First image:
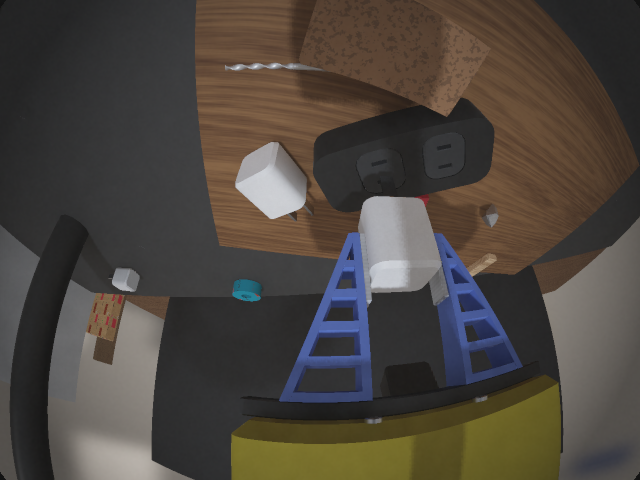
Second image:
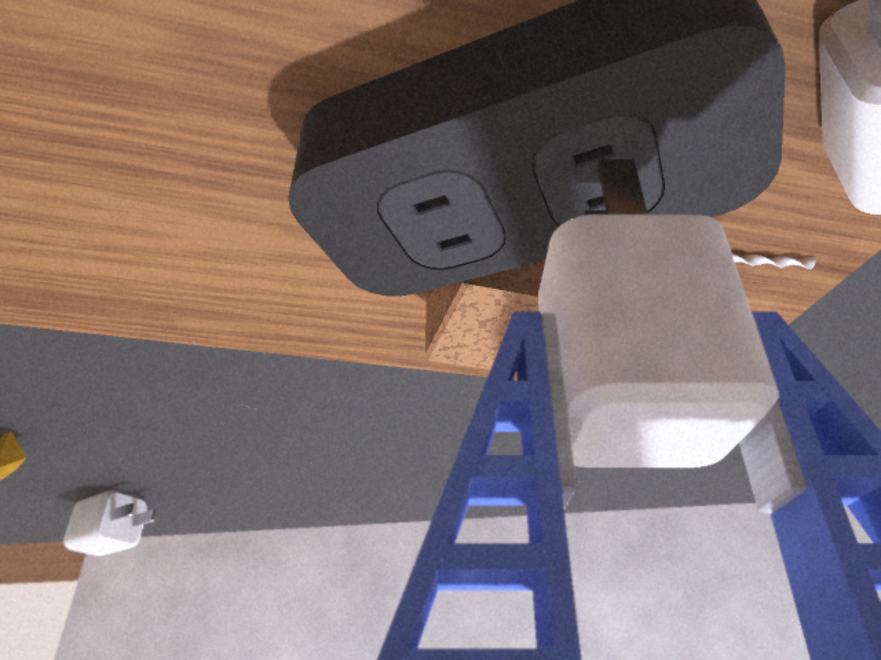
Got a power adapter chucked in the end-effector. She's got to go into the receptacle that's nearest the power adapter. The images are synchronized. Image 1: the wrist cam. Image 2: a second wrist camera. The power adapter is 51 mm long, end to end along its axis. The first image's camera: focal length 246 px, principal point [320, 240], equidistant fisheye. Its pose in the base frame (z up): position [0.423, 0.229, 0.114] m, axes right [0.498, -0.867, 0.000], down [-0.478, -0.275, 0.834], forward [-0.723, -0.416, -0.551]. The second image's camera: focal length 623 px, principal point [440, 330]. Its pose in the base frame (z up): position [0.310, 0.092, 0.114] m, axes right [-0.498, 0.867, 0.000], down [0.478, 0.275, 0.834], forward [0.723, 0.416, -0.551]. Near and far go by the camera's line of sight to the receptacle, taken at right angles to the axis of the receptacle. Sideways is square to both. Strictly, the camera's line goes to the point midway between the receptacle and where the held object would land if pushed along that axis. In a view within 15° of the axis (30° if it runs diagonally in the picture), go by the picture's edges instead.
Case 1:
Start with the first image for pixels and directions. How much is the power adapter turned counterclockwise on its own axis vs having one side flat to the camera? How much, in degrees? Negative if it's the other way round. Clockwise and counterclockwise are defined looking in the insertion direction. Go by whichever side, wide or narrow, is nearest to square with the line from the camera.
-21

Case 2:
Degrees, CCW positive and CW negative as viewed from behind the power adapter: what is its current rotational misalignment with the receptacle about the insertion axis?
-23°

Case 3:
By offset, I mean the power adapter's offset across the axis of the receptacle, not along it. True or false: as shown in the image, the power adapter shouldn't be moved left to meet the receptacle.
True

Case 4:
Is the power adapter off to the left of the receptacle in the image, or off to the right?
It's off to the left.

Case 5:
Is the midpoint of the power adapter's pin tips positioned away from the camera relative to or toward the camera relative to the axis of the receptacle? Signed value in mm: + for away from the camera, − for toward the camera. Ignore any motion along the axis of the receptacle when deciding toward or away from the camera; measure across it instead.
+3.4

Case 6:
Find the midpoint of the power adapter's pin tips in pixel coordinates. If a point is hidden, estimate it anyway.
[383, 186]

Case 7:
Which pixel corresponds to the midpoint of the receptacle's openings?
[381, 172]

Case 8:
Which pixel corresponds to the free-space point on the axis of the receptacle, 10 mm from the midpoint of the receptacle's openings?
[385, 186]

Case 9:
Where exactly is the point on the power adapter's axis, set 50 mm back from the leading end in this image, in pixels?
[401, 279]

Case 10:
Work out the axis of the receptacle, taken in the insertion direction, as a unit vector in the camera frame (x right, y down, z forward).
[0.00, -0.83, 0.55]

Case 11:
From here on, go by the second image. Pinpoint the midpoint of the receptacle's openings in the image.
[599, 179]

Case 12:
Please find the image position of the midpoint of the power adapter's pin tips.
[607, 187]

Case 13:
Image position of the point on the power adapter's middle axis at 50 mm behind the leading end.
[658, 434]

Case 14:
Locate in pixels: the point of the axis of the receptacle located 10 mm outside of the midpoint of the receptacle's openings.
[607, 216]

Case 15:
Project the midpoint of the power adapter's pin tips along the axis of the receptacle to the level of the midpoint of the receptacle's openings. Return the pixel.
[602, 165]

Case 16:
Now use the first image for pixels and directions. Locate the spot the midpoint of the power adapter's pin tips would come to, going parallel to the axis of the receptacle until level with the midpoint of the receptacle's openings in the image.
[381, 177]

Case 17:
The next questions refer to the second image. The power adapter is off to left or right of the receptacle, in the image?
Right

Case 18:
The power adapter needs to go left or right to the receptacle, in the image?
Left
